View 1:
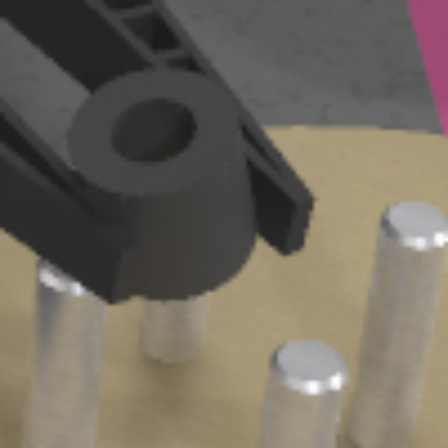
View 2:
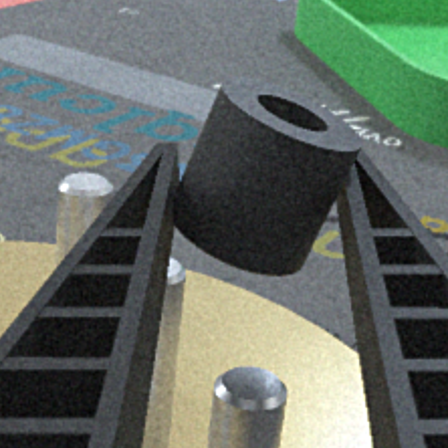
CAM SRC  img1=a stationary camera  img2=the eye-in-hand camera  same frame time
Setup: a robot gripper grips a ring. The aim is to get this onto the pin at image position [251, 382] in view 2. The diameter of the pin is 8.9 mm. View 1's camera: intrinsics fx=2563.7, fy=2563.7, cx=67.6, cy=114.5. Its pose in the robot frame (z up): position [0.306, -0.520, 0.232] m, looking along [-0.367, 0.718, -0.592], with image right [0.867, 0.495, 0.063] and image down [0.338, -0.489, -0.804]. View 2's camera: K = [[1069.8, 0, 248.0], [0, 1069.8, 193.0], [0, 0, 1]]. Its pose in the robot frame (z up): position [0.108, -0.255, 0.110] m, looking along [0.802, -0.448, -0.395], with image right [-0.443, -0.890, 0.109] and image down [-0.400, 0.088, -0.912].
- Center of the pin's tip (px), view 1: [74, 262]
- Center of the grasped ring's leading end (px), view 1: [175, 238]
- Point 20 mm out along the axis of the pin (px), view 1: [85, 127]
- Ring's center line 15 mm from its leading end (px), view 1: [156, 148]
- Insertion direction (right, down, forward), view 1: [-0.06, 0.80, 0.59]
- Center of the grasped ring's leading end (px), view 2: [236, 236]
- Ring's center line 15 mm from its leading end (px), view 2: [283, 133]
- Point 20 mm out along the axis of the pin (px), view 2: [271, 233]
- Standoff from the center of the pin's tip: 12 mm
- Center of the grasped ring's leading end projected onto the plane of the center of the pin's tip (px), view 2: [226, 320]
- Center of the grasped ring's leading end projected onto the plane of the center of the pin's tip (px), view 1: [166, 322]
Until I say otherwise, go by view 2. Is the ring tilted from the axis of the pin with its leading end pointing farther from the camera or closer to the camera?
Closer
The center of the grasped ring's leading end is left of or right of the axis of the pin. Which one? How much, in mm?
Left, 4 mm
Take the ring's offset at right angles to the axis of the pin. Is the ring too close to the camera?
No.
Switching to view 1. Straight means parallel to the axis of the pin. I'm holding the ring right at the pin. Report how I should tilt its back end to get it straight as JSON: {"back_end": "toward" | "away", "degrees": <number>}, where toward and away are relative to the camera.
{"back_end": "away", "degrees": 11.1}
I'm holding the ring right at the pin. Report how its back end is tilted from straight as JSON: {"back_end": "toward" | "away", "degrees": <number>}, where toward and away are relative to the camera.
{"back_end": "toward", "degrees": 11.1}
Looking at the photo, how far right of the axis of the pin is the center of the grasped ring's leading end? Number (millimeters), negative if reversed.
11
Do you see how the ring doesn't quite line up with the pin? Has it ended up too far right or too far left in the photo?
It's ended up too far right.
